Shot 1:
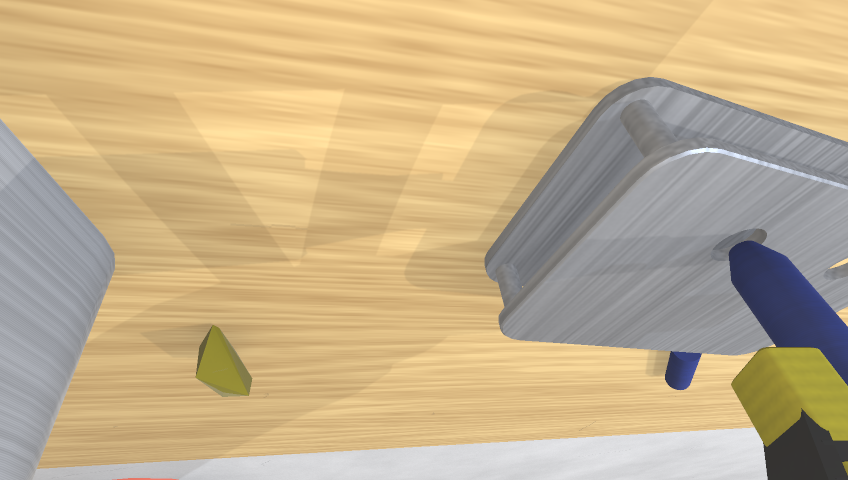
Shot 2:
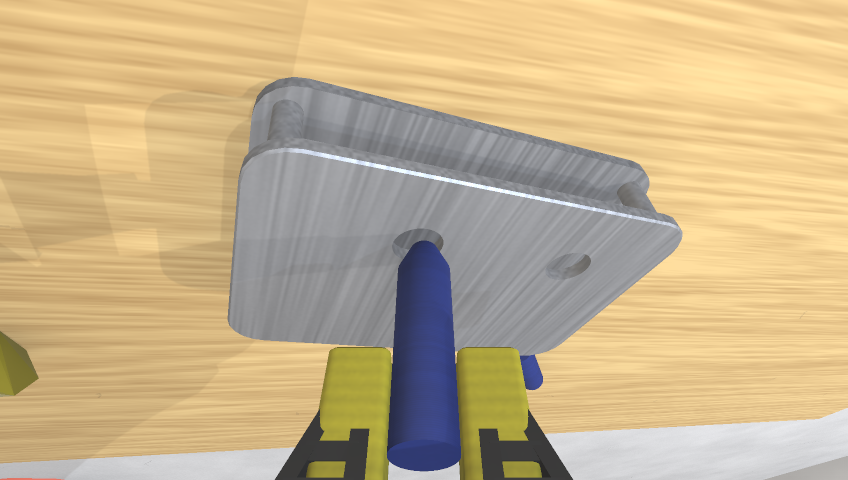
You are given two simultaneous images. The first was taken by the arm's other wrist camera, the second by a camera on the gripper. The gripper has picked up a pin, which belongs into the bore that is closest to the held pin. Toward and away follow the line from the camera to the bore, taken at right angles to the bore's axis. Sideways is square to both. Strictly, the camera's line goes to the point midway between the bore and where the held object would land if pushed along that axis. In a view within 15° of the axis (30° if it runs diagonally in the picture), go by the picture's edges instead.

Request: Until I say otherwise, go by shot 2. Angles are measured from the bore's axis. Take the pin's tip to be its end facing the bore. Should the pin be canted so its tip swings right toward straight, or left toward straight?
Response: Left
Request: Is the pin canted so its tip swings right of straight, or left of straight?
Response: Right
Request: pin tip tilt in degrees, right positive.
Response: 6
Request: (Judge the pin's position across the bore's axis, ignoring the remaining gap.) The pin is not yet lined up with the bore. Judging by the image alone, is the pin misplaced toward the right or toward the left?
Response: Toward the right
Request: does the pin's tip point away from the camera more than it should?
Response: yes
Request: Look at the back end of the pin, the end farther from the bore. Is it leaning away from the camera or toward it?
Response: Toward it
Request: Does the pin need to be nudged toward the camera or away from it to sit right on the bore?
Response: Toward it
